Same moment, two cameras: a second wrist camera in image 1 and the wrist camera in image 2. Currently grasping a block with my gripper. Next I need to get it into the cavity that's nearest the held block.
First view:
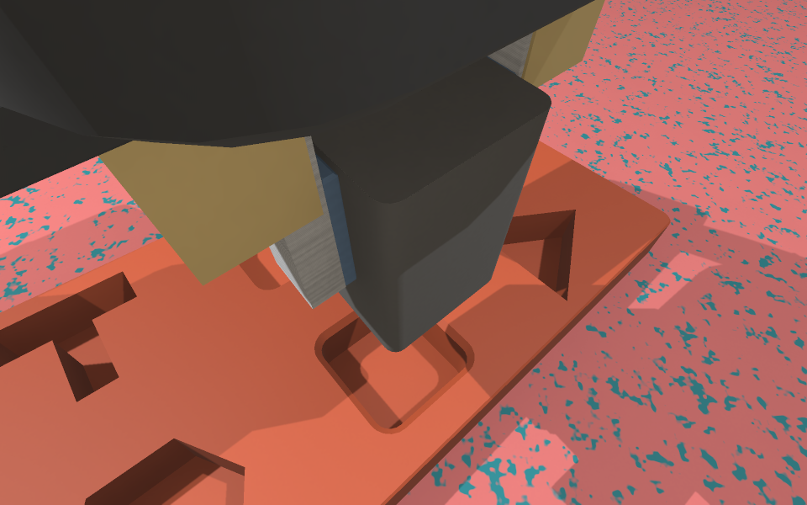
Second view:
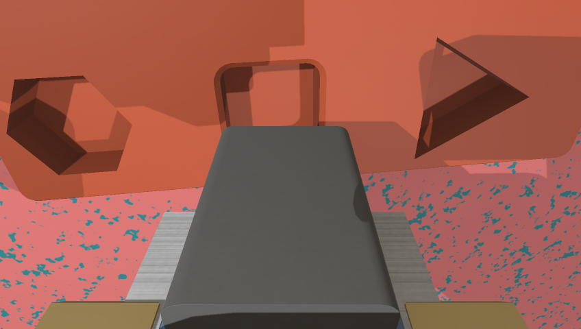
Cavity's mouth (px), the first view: (394, 350)
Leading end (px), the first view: (403, 267)
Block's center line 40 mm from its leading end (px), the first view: (403, 131)
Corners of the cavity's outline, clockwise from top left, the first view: (314, 344), (400, 285), (474, 356), (387, 434)
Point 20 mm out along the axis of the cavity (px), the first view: (396, 316)
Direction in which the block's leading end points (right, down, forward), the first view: [0.00, 0.56, 0.83]
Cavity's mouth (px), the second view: (273, 114)
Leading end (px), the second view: (285, 178)
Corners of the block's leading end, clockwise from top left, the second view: (220, 126), (350, 126), (339, 220), (232, 220)
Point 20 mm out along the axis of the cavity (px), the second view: (276, 139)
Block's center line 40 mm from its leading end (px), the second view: (282, 321)
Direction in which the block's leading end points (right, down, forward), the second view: [0.00, -0.57, 0.82]
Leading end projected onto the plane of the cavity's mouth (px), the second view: (275, 116)
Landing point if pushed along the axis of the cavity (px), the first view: (397, 350)

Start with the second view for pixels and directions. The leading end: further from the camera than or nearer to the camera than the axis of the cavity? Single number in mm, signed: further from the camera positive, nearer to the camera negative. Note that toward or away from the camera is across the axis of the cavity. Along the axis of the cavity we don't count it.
1

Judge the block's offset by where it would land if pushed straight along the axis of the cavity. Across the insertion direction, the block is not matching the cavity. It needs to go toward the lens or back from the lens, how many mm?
Toward the lens, 1 mm.

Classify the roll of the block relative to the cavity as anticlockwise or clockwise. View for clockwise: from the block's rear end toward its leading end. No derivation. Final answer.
Clockwise

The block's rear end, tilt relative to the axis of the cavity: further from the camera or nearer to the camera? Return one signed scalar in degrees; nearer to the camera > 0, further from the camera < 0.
-2.6

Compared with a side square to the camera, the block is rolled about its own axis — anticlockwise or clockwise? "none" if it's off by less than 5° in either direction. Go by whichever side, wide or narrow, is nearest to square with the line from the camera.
none

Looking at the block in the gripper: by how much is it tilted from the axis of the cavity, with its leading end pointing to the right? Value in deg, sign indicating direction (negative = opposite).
6.2

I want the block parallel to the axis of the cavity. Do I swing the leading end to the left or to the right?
Left

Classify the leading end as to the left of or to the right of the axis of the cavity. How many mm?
Right, 1 mm

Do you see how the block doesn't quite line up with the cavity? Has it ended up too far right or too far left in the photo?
It's ended up too far right.
